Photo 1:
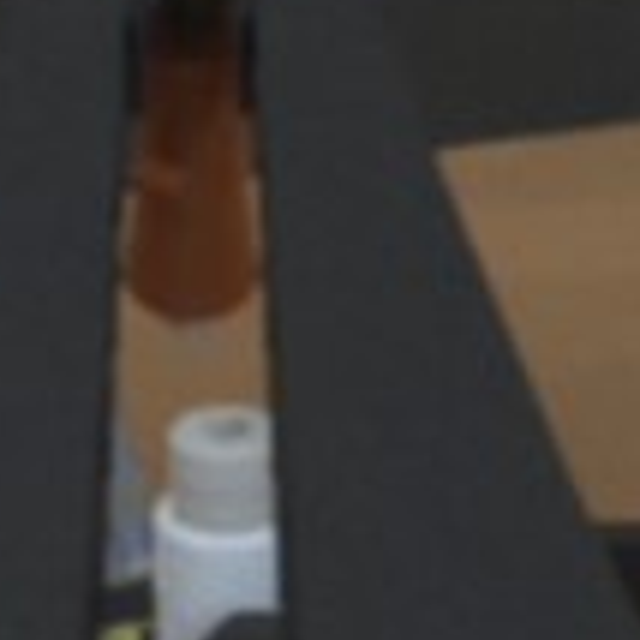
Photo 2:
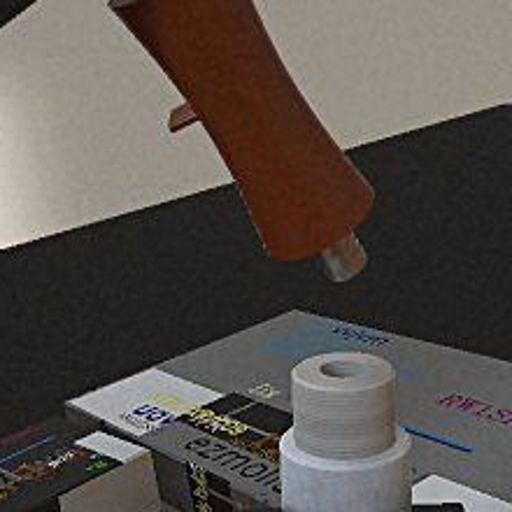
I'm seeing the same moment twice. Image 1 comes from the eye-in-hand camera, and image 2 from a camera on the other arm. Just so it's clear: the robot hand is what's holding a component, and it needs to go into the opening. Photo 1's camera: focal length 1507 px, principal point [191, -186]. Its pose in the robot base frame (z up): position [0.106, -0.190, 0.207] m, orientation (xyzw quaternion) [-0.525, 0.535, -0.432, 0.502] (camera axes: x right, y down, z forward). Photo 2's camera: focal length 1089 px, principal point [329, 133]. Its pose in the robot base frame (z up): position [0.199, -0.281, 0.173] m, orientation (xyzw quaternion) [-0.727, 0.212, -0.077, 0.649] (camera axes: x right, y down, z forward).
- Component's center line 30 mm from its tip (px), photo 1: [191, 77]
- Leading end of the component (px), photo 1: [191, 316]
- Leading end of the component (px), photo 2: [348, 267]
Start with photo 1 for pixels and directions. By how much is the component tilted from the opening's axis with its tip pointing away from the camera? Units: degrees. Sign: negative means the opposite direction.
30.7
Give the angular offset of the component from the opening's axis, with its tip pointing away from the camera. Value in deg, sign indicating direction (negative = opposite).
30.7
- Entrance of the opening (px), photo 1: [226, 428]
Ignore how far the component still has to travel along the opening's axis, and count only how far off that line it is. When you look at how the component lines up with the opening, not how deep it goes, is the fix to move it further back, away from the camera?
No
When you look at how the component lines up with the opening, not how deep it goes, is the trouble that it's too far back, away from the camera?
Yes
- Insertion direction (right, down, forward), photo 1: [0.02, 1.00, 0.00]
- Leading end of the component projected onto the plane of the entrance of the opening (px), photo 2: [350, 355]
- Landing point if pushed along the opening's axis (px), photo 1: [193, 417]
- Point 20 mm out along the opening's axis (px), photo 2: [338, 179]
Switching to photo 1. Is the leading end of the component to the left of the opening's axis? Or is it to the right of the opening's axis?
Left
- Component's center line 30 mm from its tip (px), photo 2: [204, 31]
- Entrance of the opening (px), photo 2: [343, 368]
